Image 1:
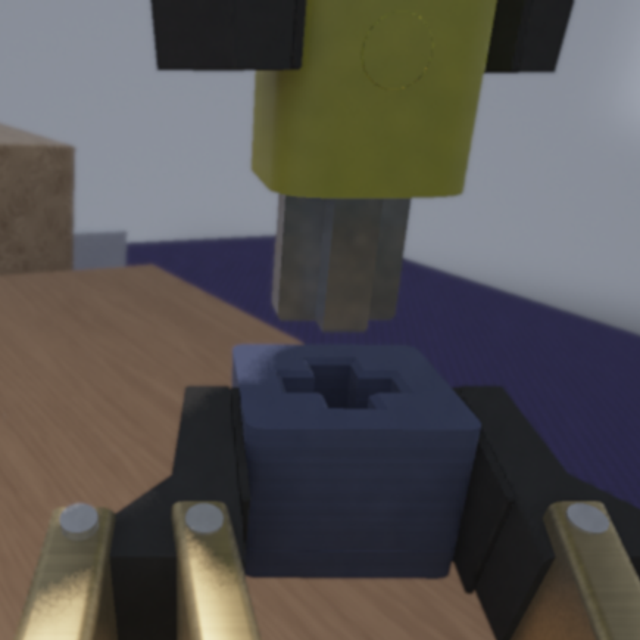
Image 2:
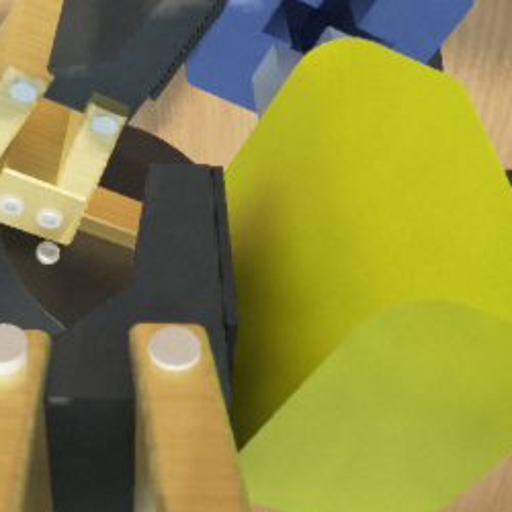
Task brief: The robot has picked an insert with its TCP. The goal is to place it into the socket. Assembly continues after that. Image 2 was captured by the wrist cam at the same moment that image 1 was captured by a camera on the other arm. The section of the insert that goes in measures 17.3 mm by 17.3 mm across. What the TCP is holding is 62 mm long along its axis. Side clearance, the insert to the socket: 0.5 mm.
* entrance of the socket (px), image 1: (341, 381)
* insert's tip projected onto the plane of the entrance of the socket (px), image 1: (324, 384)
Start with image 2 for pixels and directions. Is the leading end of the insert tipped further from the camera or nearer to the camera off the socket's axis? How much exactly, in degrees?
0.0°
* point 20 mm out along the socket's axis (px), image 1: (355, 256)
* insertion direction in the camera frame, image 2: [0.02, -0.66, 0.75]
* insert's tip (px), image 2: (313, 79)
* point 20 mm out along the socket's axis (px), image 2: (345, 114)
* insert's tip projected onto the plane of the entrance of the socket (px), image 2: (304, 38)
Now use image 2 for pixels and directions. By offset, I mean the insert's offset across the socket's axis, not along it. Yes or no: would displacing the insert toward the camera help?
No
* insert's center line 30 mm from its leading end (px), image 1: (353, 96)
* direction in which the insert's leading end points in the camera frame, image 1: [0.00, 0.91, 0.42]
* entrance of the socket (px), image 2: (325, 39)
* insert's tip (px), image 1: (331, 314)
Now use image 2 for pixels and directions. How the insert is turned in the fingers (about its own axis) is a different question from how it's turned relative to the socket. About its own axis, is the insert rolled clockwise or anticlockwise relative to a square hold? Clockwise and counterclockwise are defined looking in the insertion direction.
clockwise
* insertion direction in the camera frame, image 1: [0.00, 0.91, 0.42]
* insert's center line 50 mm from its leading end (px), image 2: (375, 339)
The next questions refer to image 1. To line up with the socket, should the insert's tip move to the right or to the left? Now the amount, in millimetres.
right, 2.6 mm
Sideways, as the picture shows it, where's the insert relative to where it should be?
Too far left
